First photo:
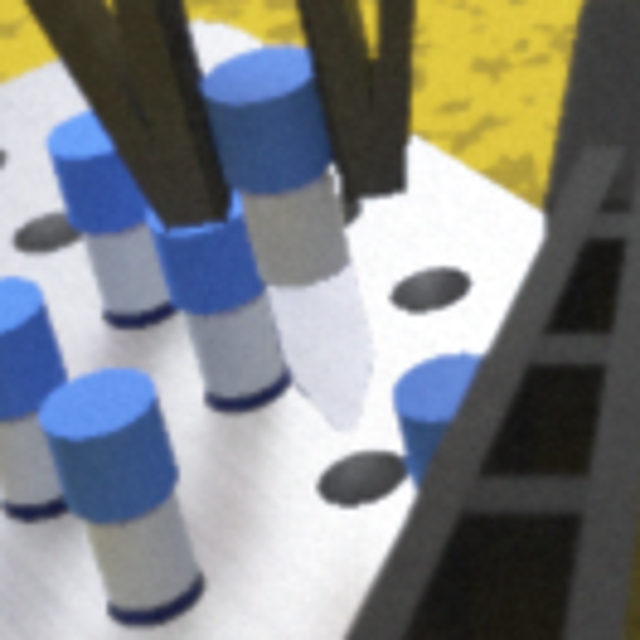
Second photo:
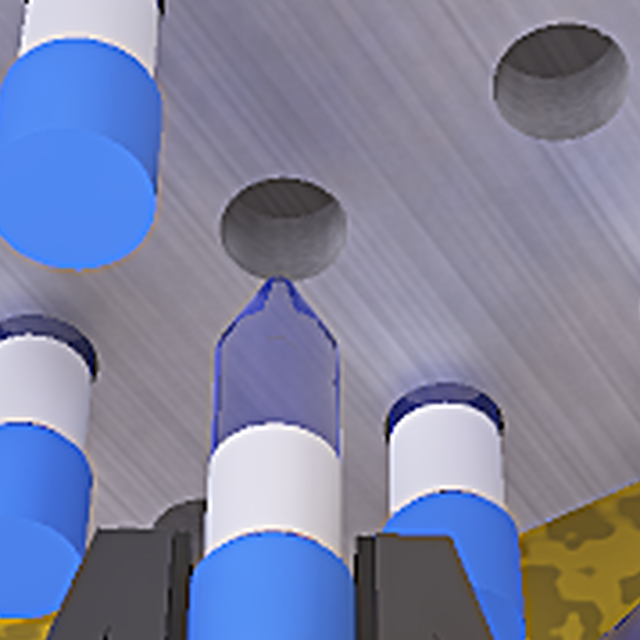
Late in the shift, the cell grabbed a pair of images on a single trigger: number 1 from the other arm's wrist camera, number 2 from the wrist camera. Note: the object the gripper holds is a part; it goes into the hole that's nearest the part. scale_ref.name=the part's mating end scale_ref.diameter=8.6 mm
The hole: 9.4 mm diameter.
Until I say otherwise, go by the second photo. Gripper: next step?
It's lined up and straight, so push it straight in.
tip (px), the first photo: (347, 428)
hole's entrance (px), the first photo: (363, 477)
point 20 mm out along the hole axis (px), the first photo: (320, 310)
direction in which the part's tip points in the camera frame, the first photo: [0.11, 0.87, 0.48]
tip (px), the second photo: (278, 288)
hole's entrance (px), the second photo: (283, 231)
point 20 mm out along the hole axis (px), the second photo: (279, 414)
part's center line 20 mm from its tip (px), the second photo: (274, 480)
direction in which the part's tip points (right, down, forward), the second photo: [0.02, -0.74, 0.67]
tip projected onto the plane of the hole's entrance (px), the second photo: (280, 233)
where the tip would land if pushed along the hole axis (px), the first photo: (360, 479)

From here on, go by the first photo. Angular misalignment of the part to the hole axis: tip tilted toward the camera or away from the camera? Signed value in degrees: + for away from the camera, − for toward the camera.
0

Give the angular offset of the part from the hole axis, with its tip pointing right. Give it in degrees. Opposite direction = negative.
0
